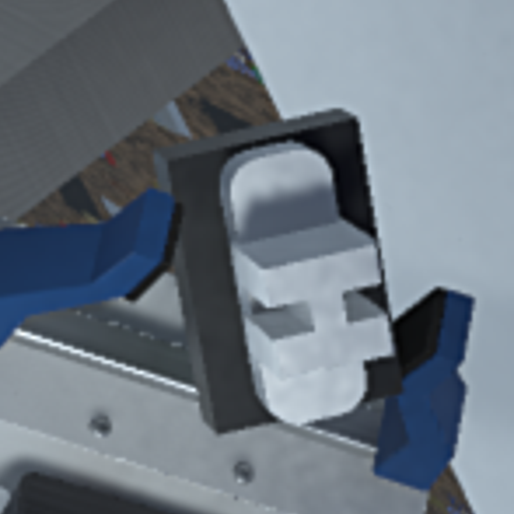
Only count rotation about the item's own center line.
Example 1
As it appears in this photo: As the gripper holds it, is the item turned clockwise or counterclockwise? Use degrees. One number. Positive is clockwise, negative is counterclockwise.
-31

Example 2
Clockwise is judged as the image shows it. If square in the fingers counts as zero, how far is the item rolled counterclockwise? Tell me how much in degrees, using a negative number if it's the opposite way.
31

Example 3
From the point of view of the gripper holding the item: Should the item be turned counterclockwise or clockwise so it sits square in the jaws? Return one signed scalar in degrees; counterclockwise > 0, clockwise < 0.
31
